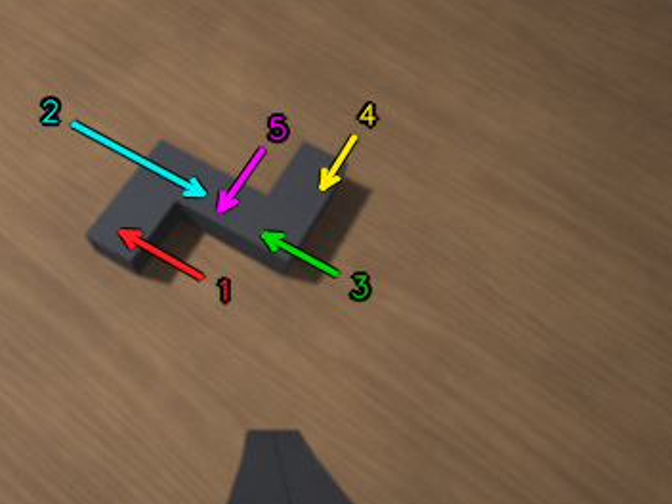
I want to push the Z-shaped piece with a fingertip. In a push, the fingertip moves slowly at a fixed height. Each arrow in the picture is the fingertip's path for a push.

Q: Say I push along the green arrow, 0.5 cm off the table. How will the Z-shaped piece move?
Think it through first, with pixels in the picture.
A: The push goes from (335, 273) to (264, 235).
In the picture, it goes mostly left.
The center of mass is at (222, 207).
The push's line passes through the center of mass.
Pushing left, through the center of mass, slides it with almost no turn.
Answer: It slides along with almost no turn.
